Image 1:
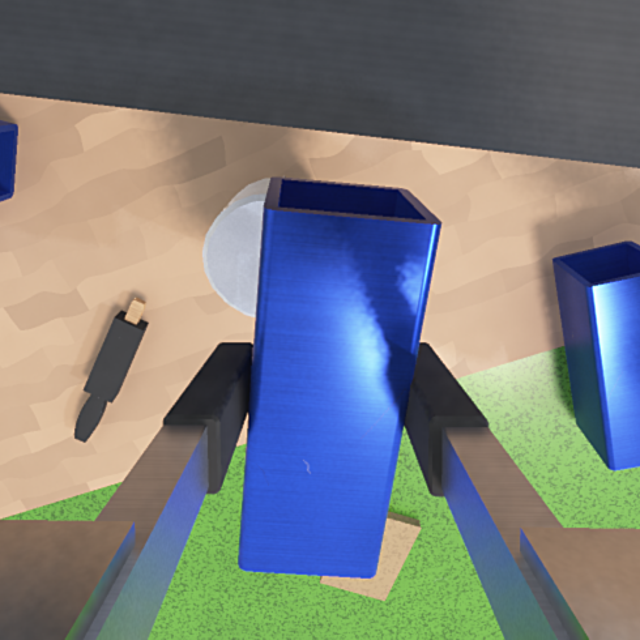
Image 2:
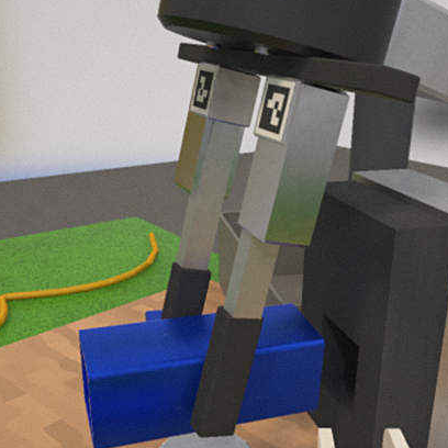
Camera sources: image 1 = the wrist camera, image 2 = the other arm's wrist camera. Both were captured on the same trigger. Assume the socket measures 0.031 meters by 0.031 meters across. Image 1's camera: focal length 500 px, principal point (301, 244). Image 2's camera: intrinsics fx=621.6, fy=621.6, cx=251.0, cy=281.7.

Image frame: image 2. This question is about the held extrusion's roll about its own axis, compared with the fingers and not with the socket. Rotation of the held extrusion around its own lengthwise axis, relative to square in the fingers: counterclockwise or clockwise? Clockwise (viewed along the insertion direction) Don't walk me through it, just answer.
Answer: clockwise
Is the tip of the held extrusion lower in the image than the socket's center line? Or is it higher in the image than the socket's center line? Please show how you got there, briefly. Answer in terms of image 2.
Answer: Tip at (303, 355), socket at (337, 364)
Gap along the axis ≈ 16.7 mm
Pushed straight in, it lands at (344, 349)
Its miss has a component of 14.0 px up in the image
Scale that way ≈ 2.64 px/mm
Offset = 14.0 / 2.64 = 5.3 mm
Answer: higher
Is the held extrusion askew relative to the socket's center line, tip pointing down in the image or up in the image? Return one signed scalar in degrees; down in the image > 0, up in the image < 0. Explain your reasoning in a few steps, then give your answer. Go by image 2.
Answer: Tip at (303, 355)
50 mm back along its center line: (170, 376)
If it were straight, that would be at (169, 375)
The difference has a component of 0.8 px down in the image
At about 2.94 px/mm, that's 0.8 / 2.94 = 0.3 mm
Its tail end leans asin(0.3 / 50) = 0° that way
Answer: 0
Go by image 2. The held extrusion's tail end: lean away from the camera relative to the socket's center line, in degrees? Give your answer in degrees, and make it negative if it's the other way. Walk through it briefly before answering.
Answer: If it were straight, the held extrusion would be seen about 68° from end-on
It's seen about 67° from end-on
Its tail end leans 68 - 67 = 1° toward the camera, so its tip points away from the camera
Answer: -1
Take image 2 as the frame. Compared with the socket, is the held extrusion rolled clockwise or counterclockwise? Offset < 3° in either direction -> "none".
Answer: clockwise
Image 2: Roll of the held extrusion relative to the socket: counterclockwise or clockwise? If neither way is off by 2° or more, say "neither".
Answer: clockwise
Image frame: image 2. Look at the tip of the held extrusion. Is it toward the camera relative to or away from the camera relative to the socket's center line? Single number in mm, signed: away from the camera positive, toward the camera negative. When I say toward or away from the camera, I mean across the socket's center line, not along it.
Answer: -8.7
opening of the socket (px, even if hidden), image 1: (332, 102)
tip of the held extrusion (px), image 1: (345, 197)
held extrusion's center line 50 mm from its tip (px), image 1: (318, 417)
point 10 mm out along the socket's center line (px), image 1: (326, 153)
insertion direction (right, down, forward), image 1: [0.11, -0.94, -0.31]
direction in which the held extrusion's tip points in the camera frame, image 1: [0.09, -0.95, -0.31]
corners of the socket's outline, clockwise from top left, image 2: (322, 312), (359, 346), (352, 420), (318, 379)
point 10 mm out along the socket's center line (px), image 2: (313, 368)
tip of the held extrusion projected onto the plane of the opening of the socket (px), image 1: (358, 107)
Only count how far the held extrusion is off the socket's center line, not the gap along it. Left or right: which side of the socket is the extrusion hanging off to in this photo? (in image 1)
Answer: right
